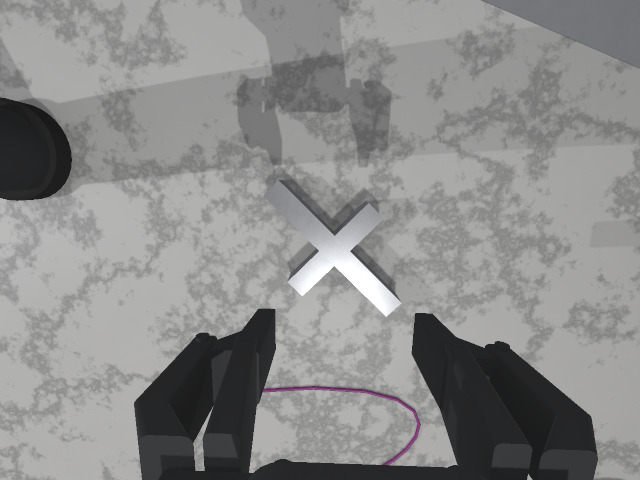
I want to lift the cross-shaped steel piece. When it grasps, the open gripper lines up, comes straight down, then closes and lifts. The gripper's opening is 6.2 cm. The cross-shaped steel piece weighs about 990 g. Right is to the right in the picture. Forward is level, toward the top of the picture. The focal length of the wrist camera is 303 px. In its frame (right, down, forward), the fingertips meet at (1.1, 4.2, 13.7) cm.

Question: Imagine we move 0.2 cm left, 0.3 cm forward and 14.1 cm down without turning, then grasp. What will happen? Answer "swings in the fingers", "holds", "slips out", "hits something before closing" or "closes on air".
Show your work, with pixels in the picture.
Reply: Open fingertips: (299, 252) and (367, 254)
Their height above the table: 2.8 cm
Way in: clear.
Between the pads: nothing. They close 0.2 cm short of it.
Answer: closes on air
